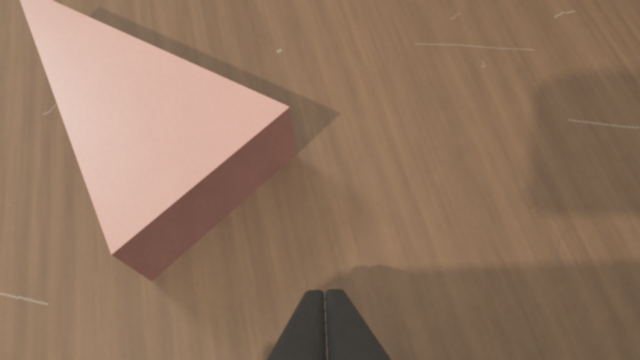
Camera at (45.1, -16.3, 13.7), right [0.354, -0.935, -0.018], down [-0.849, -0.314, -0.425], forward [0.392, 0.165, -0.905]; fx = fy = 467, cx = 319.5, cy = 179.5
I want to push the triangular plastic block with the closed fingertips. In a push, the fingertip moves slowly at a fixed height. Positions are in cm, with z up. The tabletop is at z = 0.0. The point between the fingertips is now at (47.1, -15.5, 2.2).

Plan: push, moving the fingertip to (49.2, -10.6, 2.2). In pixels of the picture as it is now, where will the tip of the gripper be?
(186, 164)

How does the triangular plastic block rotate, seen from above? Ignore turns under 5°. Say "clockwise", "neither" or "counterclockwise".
neither
